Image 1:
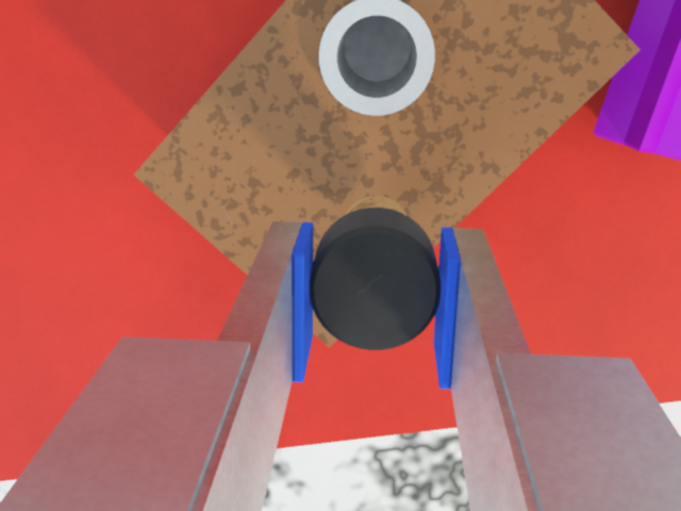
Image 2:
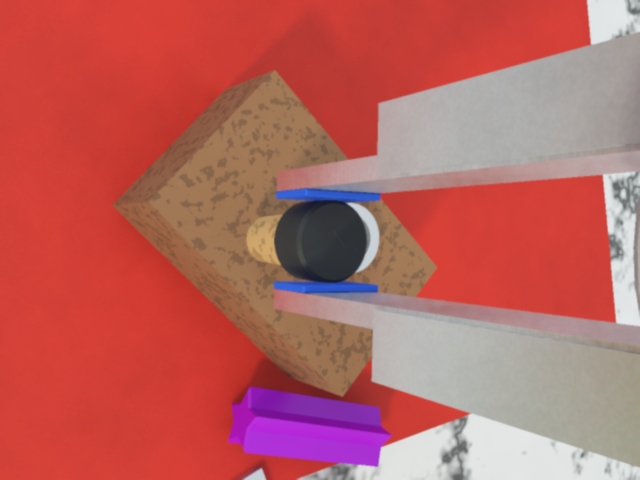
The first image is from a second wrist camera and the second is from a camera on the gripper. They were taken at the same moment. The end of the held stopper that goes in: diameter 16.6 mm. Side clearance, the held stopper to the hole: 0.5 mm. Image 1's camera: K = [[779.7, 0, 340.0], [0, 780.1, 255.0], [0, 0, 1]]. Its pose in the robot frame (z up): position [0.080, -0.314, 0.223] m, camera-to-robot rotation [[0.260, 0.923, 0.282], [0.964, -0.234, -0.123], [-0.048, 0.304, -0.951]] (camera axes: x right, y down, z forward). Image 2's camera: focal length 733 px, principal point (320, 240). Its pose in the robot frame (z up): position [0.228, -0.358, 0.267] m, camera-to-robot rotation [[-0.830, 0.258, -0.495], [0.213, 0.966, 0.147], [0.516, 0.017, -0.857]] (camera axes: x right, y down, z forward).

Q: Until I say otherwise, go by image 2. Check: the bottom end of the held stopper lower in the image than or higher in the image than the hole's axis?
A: Lower
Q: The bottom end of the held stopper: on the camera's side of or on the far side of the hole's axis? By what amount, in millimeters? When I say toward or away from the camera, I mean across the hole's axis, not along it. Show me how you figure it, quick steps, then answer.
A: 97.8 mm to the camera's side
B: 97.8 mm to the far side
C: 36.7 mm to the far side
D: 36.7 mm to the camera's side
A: Tip at (267, 239), hole at (350, 238)
Gap along the axis ≈ 6.7 mm
Pushed straight in, it lands at (258, 239)
Its miss has a component of 92.1 px towards the camera
Scale that way ≈ 2.51 px/mm
Offset = 92.1 / 2.51 = 36.7 mm
So: D
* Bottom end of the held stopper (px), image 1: (375, 227)
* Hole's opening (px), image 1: (376, 57)
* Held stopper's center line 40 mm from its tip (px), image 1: (374, 289)
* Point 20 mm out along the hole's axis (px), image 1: (376, 63)
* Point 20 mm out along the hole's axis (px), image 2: (383, 239)
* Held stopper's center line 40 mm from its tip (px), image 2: (332, 241)
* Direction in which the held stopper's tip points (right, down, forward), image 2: [-0.52, -0.02, 0.86]
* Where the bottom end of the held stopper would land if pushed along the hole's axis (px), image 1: (376, 220)
